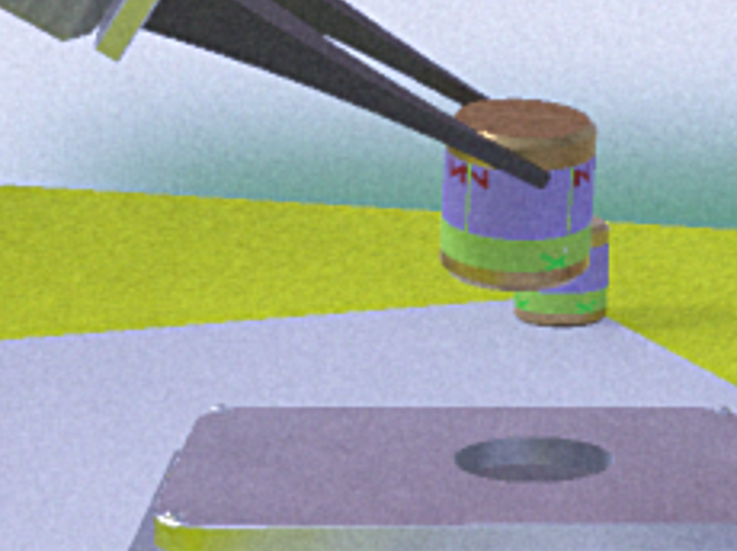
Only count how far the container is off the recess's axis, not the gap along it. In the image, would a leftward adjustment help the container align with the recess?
No

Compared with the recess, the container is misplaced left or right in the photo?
Left

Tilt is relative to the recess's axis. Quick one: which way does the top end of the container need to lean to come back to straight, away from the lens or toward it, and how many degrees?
Away from the lens, 9°

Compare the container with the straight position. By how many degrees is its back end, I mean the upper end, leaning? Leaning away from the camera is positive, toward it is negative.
-9°

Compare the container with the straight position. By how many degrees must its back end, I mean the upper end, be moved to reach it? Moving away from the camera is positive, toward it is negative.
+9°
